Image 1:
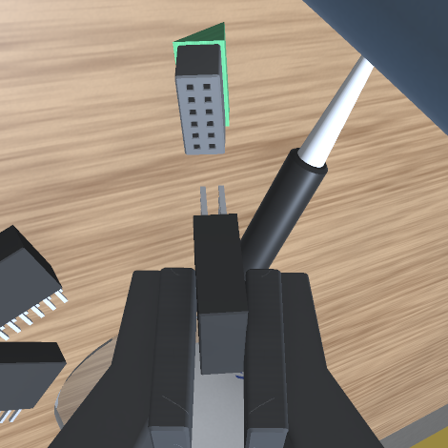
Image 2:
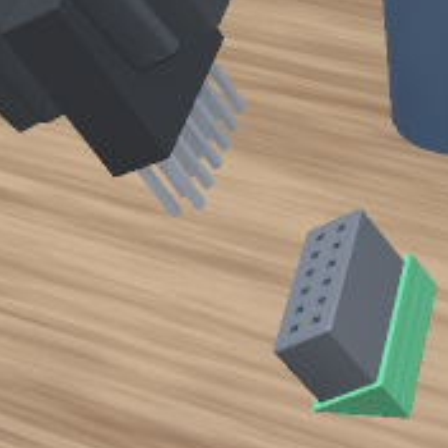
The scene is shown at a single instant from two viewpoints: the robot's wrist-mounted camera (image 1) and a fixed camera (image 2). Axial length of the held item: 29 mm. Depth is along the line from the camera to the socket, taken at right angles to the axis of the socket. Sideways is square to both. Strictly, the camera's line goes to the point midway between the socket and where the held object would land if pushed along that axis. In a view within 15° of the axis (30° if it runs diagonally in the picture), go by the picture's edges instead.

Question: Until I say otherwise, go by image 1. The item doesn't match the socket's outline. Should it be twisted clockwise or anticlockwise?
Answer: anticlockwise

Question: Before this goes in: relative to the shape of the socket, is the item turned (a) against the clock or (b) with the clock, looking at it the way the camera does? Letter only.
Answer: b

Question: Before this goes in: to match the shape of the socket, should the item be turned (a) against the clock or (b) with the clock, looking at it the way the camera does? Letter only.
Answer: a

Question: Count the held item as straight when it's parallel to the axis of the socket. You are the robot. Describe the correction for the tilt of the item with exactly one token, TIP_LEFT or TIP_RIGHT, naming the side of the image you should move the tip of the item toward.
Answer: TIP_RIGHT

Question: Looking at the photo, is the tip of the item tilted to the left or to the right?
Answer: To the left.

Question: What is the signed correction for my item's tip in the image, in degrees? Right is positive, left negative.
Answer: 5.0°

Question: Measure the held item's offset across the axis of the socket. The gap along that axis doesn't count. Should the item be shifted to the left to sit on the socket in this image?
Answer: Yes

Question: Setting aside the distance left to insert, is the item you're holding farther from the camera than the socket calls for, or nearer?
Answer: Farther

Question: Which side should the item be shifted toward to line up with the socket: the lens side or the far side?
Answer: the lens side
